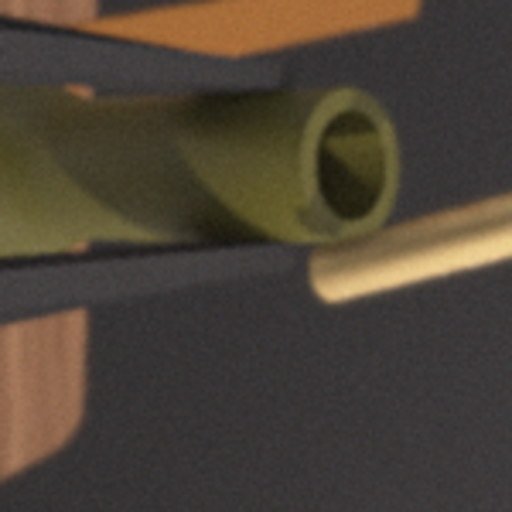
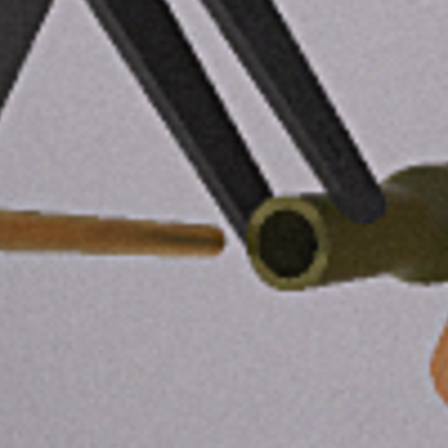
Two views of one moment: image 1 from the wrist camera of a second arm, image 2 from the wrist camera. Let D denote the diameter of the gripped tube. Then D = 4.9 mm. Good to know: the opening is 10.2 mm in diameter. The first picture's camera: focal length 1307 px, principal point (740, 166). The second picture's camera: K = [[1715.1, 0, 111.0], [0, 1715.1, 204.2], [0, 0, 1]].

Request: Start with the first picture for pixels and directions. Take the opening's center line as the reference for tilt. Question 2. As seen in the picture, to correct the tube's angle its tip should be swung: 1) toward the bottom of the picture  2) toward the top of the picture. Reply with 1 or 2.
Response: 2
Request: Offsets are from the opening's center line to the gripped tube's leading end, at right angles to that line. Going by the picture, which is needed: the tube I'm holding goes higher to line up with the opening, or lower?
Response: higher
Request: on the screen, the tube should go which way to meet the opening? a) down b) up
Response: b
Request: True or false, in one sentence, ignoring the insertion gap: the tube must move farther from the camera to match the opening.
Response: True, it must move farther from the camera.
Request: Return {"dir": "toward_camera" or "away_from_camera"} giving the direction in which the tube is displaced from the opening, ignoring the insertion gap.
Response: {"dir": "toward_camera"}
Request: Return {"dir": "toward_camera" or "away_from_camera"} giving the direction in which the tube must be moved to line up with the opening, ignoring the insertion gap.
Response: {"dir": "away_from_camera"}
